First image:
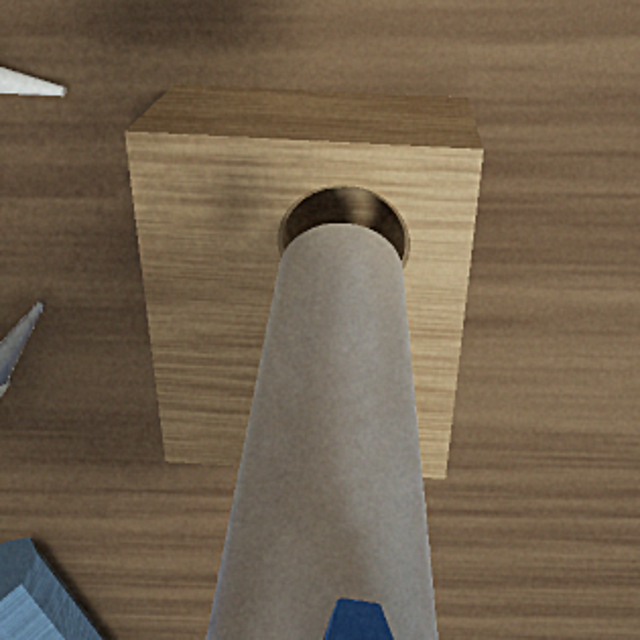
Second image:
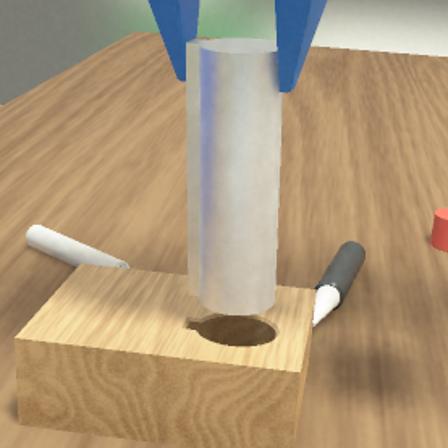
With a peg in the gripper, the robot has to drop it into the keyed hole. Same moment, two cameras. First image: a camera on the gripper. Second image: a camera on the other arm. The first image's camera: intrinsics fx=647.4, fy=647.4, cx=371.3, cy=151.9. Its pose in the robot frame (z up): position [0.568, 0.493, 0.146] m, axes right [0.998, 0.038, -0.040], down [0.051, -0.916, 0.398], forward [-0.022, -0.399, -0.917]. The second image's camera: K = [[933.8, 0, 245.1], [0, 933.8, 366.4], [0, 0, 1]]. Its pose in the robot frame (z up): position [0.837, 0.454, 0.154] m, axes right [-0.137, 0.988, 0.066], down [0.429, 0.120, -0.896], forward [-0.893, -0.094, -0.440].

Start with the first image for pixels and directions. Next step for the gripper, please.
Tilt the peg's rear end 3° left, pivoting on its leading end. Twist it 13° counterclockwise, as seen from its rear end. Shift the peg 0.5 mm closer to the camera. Then guide it straight in.
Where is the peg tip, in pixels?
[340, 276]
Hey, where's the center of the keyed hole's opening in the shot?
[343, 244]
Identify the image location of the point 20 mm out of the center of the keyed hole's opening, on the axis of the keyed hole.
[334, 304]
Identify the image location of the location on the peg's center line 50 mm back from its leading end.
[328, 523]
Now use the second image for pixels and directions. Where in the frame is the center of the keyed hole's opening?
[237, 328]
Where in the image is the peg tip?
[237, 299]
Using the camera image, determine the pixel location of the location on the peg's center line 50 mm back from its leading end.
[240, 145]
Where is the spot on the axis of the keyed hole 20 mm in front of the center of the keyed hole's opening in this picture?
[241, 271]
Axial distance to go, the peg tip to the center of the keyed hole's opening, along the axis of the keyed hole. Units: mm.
10.4 mm
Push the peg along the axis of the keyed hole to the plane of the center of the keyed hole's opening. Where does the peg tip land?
[235, 329]
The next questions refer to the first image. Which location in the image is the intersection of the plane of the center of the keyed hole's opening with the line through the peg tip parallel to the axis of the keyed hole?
[345, 247]
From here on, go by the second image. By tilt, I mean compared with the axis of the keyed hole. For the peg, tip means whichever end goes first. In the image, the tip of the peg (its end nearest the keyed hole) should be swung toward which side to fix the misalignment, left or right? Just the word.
left
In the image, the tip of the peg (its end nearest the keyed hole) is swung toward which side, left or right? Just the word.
right
